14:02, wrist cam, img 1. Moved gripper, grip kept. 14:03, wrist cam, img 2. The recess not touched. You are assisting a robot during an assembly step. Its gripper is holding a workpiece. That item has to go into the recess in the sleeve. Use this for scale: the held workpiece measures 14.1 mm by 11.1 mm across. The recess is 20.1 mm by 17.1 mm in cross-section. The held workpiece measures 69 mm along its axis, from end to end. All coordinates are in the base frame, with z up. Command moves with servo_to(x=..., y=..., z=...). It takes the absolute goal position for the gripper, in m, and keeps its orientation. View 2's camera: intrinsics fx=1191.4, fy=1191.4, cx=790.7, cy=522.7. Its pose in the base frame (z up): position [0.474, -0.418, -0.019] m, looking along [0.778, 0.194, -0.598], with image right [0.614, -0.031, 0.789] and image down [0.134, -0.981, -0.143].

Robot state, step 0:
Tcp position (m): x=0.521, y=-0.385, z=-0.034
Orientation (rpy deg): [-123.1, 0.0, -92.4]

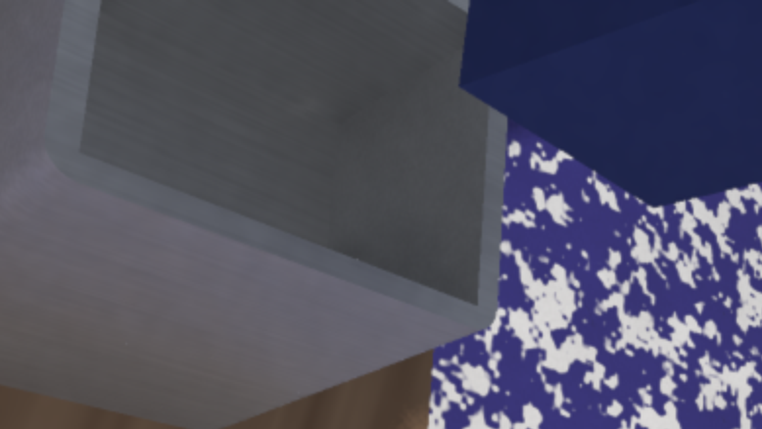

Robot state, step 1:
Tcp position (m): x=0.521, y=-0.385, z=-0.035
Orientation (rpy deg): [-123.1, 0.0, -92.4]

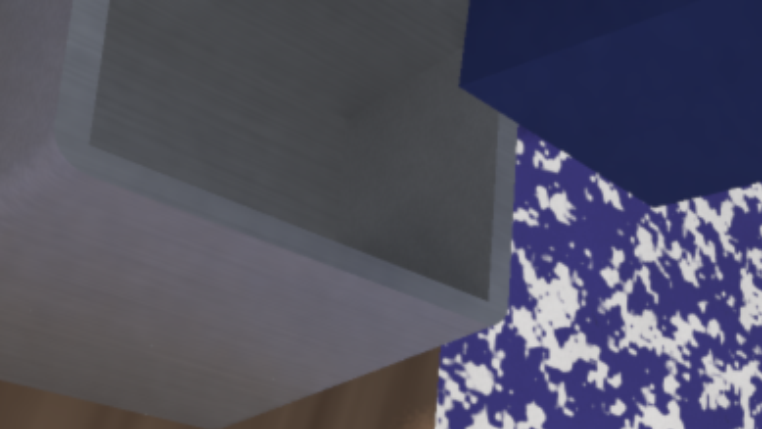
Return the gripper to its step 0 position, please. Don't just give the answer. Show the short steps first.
Now at x=0.521, y=-0.385, z=-0.035
Move by x=0.000, y=0.000, z=0.001
x: 0.521 + 0.000 = 0.521
y: -0.385 + 0.000 = -0.385
z: -0.035 + 0.001 = -0.034
=> servo_to(x=0.521, y=-0.385, z=-0.034)
